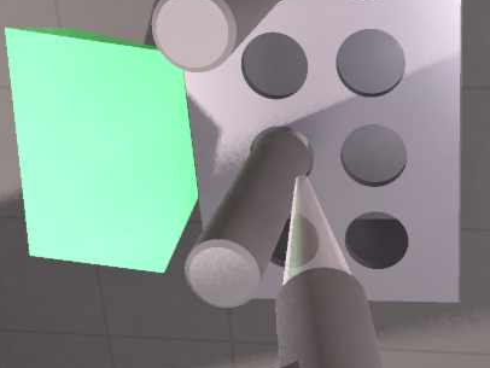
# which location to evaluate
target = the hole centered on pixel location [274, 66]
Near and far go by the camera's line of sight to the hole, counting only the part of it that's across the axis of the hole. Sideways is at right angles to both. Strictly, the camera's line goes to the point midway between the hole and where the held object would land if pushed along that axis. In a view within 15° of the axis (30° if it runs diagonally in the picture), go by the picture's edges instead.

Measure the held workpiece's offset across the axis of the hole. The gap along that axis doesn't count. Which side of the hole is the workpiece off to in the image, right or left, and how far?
Right, 15.5 mm
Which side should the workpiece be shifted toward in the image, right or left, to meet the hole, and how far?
Left, 15.5 mm
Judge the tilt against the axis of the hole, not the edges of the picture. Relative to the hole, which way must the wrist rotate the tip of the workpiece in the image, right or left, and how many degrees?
Right, 14.2 degrees
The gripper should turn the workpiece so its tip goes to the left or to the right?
So the tip goes to the right.
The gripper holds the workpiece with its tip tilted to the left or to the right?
The tip is tilted to the left.
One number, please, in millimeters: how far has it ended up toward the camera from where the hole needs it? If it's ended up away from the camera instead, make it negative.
-2.2 mm
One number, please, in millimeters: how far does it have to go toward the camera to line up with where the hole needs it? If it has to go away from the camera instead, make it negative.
+2.2 mm
